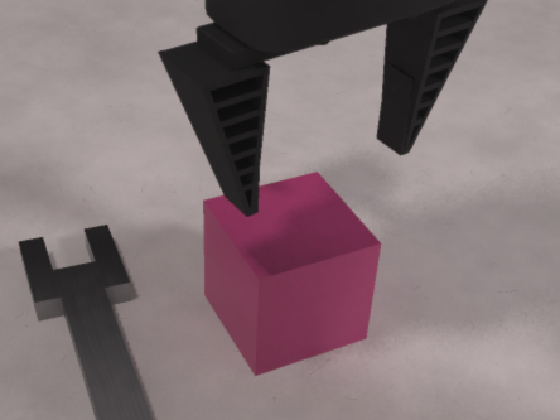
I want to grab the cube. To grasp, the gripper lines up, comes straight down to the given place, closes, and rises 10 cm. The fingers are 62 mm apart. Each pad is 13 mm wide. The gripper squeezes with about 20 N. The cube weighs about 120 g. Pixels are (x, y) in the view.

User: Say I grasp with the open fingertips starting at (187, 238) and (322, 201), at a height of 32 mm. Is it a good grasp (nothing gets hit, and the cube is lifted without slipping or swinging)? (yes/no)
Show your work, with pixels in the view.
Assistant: Way in: clear.
The fingers overlap it by 18 mm from their tips.
Width at the pads: 50 mm
Once gripped, the pads press on it head-on.
Weight: about 120 g
Center of mass: (287, 271), 24 mm horizontally from the middle of where it's gripped
The pads can hold that.
Answer: yes
